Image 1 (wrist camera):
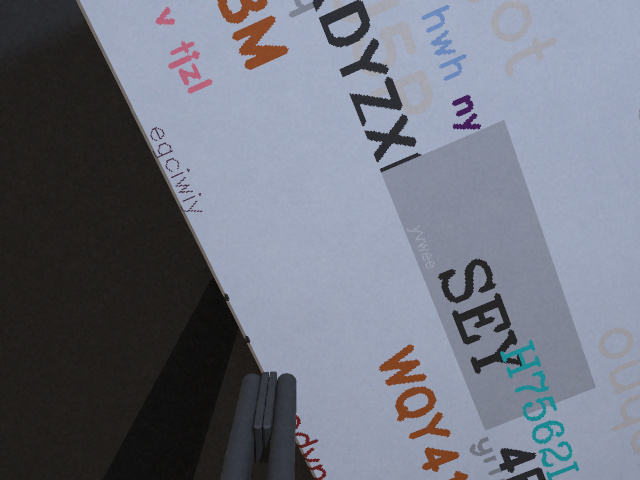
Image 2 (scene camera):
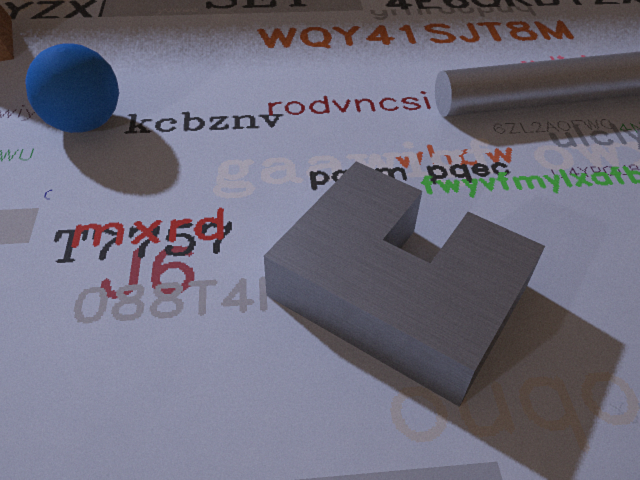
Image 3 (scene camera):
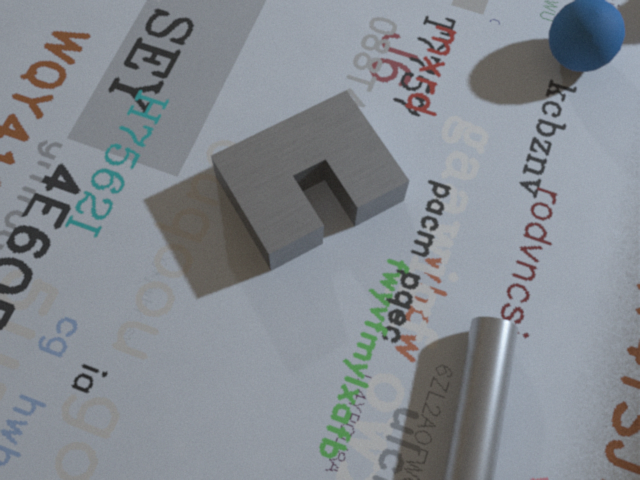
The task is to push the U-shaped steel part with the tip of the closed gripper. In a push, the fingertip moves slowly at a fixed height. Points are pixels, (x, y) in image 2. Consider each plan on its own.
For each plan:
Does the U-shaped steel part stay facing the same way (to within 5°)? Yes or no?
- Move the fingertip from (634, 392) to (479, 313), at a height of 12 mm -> Yes
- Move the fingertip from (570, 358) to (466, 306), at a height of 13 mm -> Yes
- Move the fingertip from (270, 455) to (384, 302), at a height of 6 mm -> Yes
